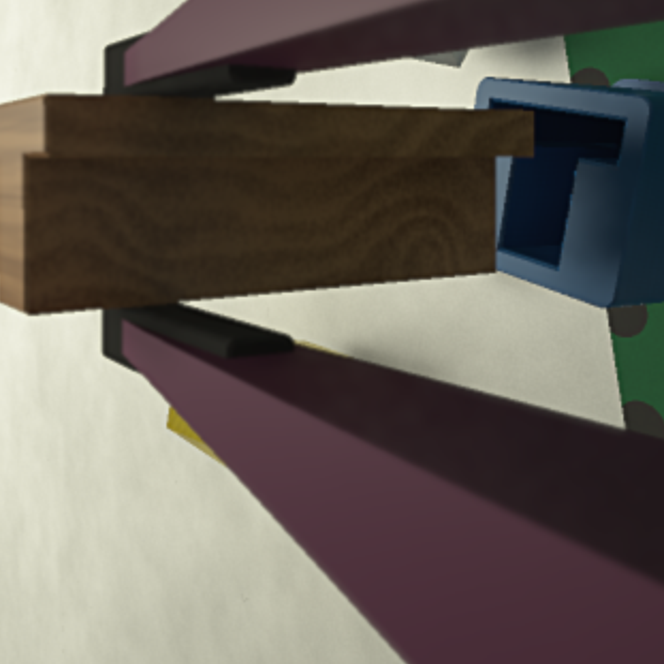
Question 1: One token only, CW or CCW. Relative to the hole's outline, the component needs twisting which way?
CW

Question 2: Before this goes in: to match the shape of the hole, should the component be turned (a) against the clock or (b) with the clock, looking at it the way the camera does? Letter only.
b

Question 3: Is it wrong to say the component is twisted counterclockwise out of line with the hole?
No

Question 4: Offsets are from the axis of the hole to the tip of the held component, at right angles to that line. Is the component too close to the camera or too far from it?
Too far

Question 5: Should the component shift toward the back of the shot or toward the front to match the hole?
Toward the front

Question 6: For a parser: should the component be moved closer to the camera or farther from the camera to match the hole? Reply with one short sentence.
It should be moved closer to the camera.

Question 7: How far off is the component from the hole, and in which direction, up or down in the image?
1 mm down

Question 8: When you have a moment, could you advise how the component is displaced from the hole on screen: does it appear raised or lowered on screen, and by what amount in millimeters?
Lowered, 1 mm

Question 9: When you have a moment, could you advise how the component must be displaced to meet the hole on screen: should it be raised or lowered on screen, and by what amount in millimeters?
Raised, 1 mm
